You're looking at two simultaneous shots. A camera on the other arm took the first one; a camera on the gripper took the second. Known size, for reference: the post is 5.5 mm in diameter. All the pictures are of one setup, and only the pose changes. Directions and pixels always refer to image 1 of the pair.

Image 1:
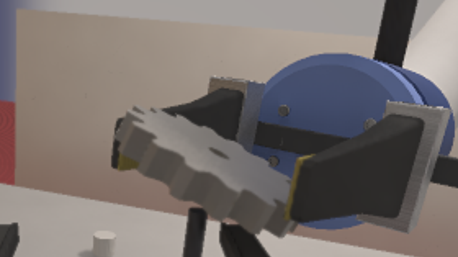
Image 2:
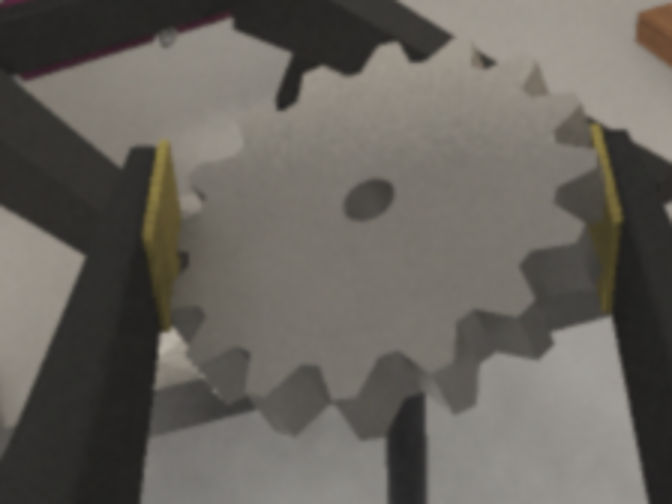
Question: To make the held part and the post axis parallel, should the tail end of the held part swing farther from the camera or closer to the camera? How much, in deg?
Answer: Farther, 1 deg
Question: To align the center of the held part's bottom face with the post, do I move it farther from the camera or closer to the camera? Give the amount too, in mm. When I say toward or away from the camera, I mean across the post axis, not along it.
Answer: Farther, 1.2 mm
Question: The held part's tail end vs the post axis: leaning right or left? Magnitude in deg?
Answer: Right, 21 deg
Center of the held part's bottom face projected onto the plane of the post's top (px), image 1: x=199, y=211

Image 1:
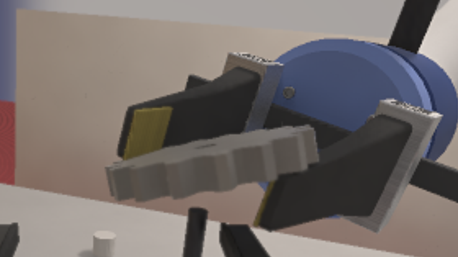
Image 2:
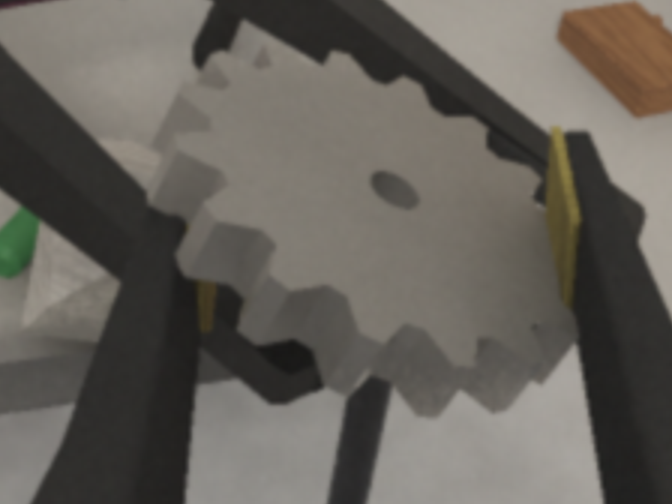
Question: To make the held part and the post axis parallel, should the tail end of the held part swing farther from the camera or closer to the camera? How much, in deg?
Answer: Closer, 7 deg
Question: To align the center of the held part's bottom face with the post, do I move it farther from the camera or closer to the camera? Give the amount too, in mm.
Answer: Farther, 4.4 mm
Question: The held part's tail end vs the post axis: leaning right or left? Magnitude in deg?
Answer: Left, 18 deg
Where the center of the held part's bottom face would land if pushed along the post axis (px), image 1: x=204, y=216

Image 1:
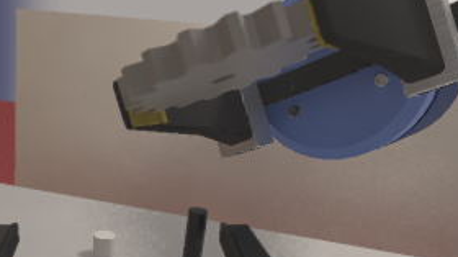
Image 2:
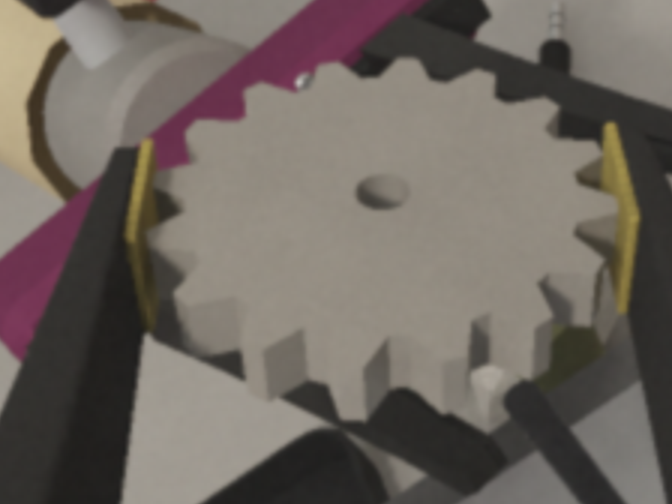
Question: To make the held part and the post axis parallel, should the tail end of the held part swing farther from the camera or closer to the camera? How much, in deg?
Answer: Closer, 16 deg
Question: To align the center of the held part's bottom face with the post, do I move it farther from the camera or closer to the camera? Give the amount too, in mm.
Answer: Closer, 2.9 mm
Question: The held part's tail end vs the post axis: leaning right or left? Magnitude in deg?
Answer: Left, 25 deg
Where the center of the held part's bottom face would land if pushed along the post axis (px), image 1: x=205, y=207

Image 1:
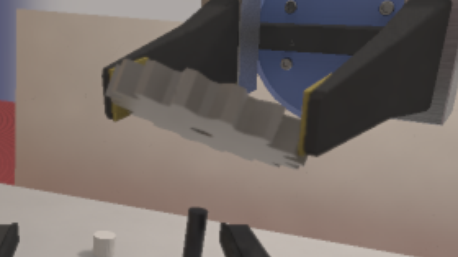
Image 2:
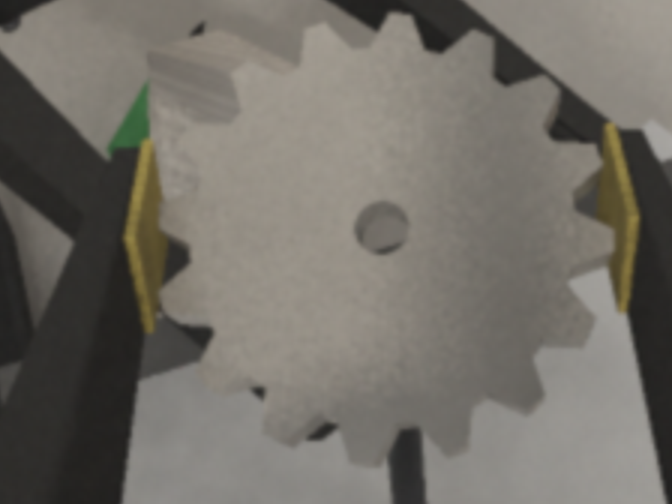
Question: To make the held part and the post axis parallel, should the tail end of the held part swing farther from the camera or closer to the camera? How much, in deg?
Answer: Closer, 19 deg
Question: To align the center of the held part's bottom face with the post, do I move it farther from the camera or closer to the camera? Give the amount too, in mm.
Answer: Farther, 3.3 mm
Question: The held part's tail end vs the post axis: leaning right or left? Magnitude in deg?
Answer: Right, 14 deg
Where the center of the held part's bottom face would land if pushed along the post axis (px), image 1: x=191, y=213
